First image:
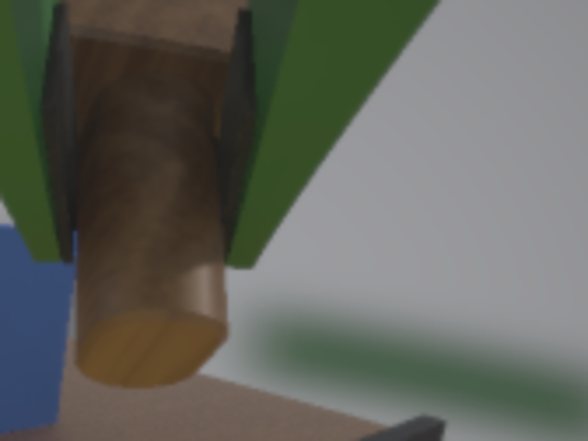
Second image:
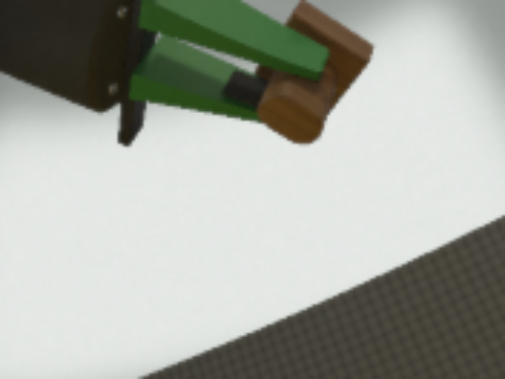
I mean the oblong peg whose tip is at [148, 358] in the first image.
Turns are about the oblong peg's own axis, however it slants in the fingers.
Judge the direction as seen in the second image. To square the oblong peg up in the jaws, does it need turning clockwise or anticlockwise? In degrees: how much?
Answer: anticlockwise, 14.9°
